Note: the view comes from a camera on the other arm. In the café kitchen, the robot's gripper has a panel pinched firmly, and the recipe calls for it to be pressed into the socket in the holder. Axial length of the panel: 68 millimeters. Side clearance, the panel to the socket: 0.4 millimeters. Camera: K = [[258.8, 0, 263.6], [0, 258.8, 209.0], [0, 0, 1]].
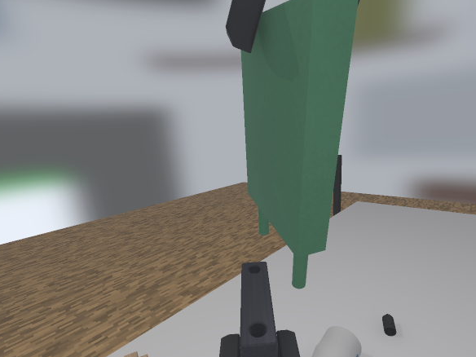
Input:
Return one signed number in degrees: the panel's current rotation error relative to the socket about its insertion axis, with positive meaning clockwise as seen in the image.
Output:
-17
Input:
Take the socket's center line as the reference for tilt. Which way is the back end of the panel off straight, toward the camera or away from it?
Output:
Toward the camera, by 7°.
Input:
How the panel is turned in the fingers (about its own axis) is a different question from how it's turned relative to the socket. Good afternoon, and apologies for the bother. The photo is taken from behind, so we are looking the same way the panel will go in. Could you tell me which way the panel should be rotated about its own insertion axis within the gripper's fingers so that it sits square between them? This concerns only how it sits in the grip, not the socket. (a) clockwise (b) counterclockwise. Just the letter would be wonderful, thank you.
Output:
a
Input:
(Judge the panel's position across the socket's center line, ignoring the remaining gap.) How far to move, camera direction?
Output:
6 mm toward the camera.
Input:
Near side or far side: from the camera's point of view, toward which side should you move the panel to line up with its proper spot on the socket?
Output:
Near side
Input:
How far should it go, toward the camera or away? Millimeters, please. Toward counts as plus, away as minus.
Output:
+6 mm
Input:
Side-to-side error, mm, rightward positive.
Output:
8 mm
